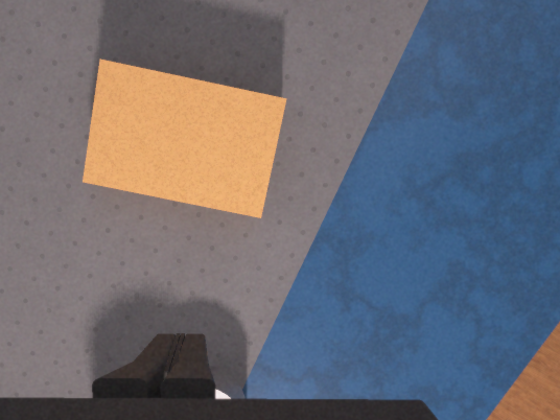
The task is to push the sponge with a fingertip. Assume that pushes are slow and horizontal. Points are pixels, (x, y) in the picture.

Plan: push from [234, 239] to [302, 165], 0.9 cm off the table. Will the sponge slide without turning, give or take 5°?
No
